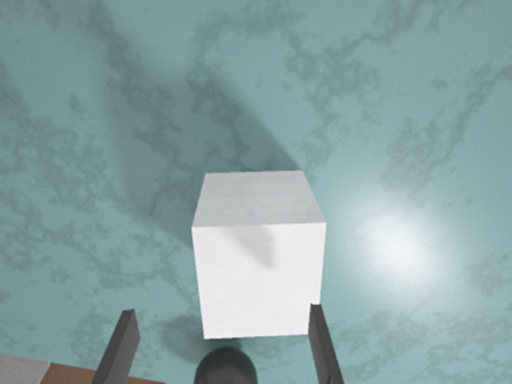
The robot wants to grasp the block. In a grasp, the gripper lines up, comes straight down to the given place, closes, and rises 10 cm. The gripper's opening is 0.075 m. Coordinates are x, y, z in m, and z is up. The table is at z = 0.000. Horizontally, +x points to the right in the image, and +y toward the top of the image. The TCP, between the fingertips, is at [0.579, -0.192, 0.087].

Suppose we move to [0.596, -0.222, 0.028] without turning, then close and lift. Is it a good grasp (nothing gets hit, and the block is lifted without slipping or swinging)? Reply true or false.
true

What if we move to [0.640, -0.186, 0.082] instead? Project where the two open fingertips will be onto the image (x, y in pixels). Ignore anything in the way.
[275, 299] and [440, 295]

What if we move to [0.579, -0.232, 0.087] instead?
[150, 382] and [303, 376]
